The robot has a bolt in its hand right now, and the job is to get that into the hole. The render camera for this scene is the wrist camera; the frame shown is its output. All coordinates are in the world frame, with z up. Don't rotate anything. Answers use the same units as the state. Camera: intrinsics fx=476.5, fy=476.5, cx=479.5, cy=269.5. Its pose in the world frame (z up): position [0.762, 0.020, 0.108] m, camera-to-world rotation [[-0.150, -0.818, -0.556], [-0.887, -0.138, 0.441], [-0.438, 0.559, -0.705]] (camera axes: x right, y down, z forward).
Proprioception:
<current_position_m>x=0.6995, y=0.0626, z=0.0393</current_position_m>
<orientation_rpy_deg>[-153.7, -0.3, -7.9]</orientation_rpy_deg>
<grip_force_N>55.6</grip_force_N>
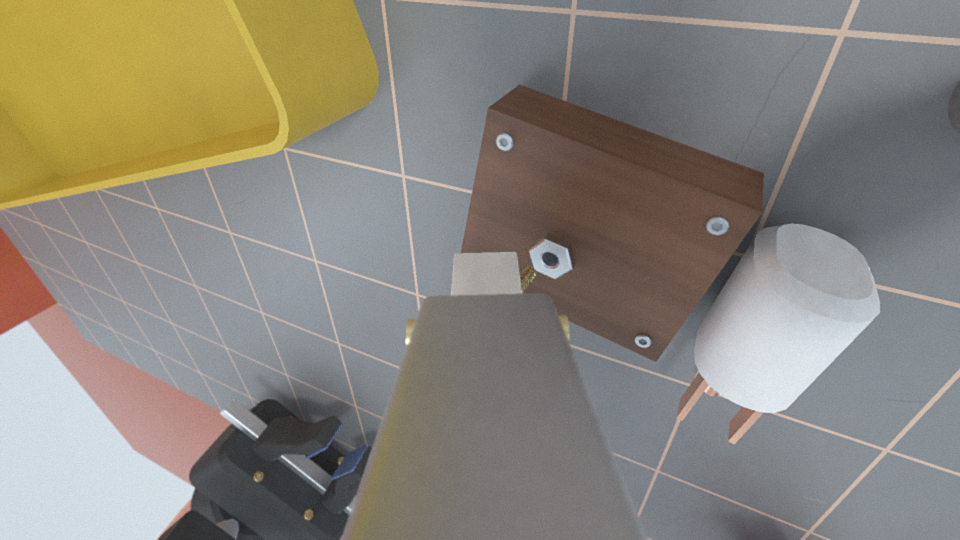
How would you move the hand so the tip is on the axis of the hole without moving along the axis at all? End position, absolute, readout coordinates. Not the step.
x=0.6996, y=0.0598, z=0.0393

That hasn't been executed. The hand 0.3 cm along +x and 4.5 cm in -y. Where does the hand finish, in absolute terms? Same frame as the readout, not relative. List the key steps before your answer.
Now at x=0.6995, y=0.0626, z=0.0393
Move by x=0.0030, y=-0.0450, z=0.0000
x: 0.6995 + 0.0030 = 0.7025
y: 0.0626 - 0.0450 = 0.0176
z: 0.0393 + 0.0000 = 0.0393
Answer: x=0.7025, y=0.0176, z=0.0393
